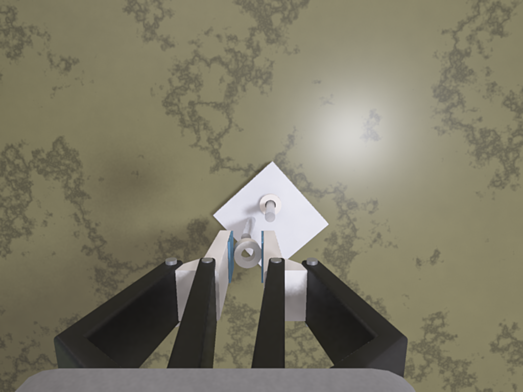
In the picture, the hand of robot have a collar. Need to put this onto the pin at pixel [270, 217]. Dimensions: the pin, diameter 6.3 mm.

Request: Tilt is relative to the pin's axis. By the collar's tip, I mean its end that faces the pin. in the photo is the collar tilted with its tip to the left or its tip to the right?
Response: left
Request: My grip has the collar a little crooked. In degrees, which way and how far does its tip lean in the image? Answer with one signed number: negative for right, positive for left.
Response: 13°
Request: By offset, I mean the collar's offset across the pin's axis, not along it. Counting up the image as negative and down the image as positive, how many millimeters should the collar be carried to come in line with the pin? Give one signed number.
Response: -19 mm
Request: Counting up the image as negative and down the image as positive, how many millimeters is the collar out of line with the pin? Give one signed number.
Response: +19 mm
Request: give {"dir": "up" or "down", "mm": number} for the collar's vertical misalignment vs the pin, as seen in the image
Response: {"dir": "down", "mm": 19}
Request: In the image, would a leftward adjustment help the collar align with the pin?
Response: No
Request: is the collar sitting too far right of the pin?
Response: no
